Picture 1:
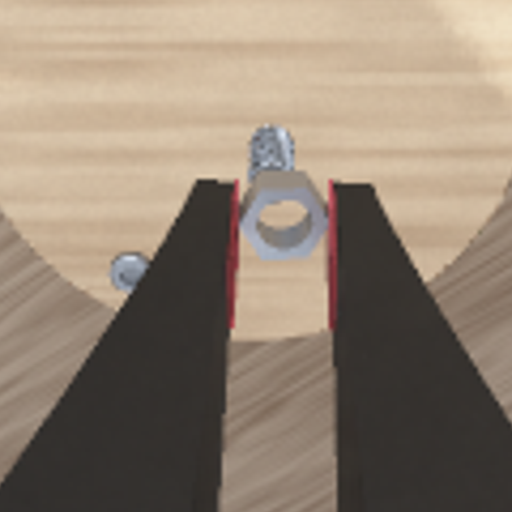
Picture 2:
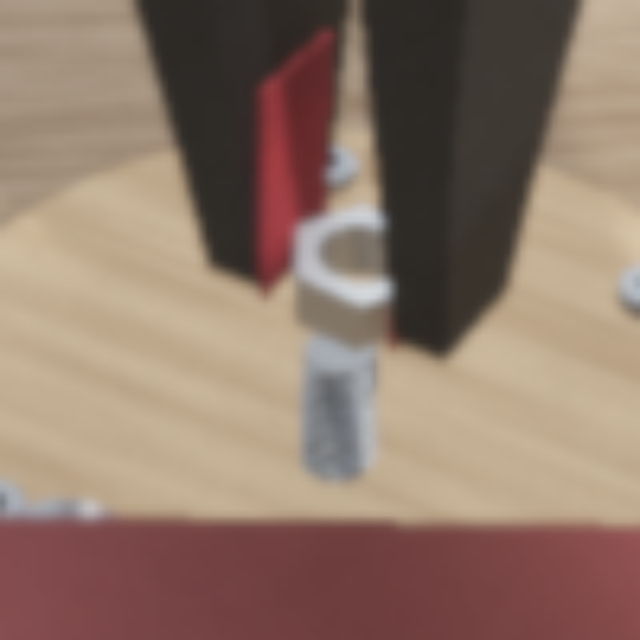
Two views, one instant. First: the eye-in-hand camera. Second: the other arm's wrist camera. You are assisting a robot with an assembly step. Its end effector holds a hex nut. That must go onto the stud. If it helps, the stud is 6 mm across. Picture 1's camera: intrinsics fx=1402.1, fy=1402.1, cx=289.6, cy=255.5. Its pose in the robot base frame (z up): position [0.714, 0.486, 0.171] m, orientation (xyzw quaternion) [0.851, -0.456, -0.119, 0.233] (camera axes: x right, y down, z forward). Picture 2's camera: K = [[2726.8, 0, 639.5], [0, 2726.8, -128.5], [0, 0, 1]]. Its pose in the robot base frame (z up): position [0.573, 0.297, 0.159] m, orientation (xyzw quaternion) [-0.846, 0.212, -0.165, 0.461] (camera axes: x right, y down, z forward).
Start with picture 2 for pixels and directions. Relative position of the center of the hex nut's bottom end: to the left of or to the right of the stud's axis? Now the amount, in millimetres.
right, 1.1 mm
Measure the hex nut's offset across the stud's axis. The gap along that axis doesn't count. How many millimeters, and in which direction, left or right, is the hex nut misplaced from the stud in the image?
1.1 mm, right
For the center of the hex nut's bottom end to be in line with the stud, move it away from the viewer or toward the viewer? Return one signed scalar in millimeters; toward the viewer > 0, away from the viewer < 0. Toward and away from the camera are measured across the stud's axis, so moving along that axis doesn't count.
-0.7
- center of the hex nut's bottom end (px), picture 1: (281, 204)
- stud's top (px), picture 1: (271, 184)
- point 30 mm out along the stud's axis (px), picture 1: (270, 313)
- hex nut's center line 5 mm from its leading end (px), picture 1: (284, 224)
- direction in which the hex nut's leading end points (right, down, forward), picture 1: [-0.07, -0.51, 0.86]
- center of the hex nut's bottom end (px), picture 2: (356, 303)
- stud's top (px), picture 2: (340, 349)
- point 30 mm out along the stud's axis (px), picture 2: (351, 34)
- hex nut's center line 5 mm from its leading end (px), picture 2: (361, 255)
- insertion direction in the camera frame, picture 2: [-0.08, 0.85, 0.52]
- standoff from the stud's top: 5.2 mm
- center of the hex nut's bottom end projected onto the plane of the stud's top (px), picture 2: (354, 355)
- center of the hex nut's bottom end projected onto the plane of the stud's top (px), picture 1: (281, 184)
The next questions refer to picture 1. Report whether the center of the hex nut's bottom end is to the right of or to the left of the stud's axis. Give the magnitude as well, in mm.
right, 1.3 mm
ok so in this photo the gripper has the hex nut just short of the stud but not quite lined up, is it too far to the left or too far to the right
too far to the right
